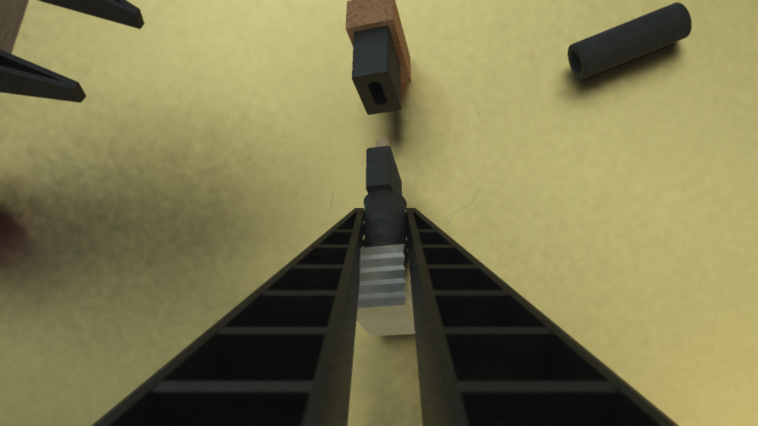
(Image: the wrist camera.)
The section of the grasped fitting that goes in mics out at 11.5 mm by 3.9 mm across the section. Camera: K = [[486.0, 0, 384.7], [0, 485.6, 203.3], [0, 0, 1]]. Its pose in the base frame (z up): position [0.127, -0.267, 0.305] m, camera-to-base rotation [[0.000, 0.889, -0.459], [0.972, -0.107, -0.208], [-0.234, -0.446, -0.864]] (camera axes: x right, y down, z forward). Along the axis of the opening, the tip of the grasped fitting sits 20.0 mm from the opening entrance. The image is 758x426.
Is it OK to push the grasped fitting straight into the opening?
No. Tilt the grasped fitting's rear end 2.0° further from the camera, pivoting on its tip. Turn it 2.2° anticlockwise, as seen from its rear end. Shift the grasped fitting 2 mm to the left and 2 mm nearer to the camera. Then push it straight in.
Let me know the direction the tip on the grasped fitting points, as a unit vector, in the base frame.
[-1.00, -0.01, -0.03]
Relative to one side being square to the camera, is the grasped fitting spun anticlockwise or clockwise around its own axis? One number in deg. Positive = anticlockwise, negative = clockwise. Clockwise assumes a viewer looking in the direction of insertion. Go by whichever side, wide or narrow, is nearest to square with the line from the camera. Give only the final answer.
+11.1
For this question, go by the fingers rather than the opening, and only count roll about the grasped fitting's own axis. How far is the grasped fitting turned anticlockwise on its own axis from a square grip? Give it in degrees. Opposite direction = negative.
+11.3
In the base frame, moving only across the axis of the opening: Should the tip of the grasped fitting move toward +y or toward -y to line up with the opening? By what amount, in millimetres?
2 mm -y
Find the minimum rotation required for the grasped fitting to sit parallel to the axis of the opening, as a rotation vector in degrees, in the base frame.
[0, 2, -1]
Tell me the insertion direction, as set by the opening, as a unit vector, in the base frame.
[-1.00, 0.00, 0.00]
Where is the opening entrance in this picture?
(377, 94)
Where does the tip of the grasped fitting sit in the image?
(384, 147)
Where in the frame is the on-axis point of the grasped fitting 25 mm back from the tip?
(385, 218)
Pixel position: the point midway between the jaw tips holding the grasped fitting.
(385, 218)
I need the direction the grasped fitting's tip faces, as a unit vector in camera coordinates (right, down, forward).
[-0.01, -0.87, 0.49]
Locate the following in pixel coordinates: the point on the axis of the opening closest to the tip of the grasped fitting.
(377, 144)
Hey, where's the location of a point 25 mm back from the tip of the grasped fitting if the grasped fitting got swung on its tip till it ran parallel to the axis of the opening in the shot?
(384, 219)
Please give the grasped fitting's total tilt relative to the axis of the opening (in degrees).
2.0
